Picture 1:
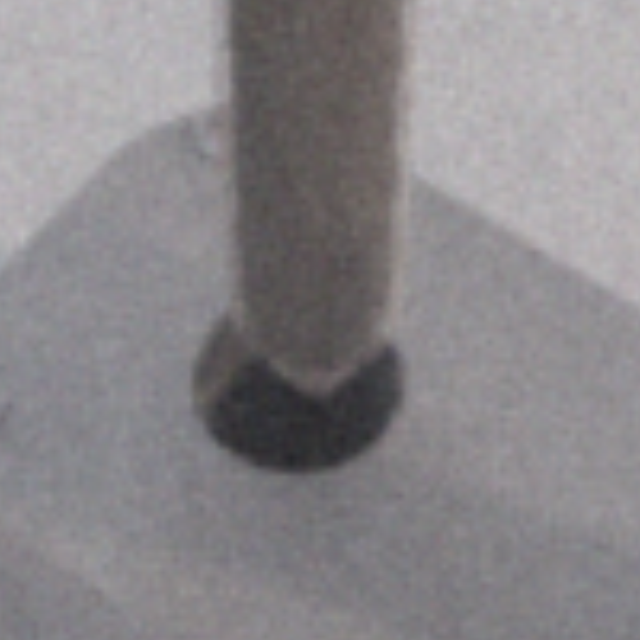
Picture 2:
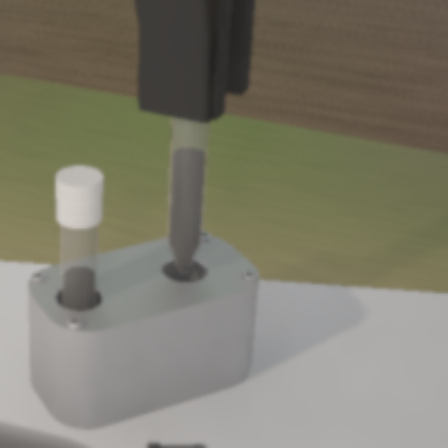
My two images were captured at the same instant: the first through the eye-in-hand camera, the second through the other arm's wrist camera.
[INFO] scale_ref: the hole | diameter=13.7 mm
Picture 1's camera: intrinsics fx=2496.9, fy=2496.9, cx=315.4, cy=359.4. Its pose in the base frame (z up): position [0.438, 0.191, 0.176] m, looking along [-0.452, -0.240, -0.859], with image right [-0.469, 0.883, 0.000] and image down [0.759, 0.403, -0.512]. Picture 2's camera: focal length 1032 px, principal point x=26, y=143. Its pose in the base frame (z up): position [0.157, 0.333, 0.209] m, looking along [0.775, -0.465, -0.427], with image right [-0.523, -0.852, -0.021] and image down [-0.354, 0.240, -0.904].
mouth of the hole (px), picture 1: x=296, y=377
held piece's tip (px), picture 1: x=315, y=377
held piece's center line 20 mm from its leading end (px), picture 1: x=315, y=203
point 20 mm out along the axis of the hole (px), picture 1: x=294, y=204
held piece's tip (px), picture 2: x=183, y=271
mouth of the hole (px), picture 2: x=184, y=269
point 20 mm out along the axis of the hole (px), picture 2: x=187, y=213
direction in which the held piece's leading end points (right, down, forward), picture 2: [0.02, 0.90, 0.43]
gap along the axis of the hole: 0.2 mm
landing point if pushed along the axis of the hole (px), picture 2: x=183, y=271
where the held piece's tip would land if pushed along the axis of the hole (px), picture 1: x=315, y=378
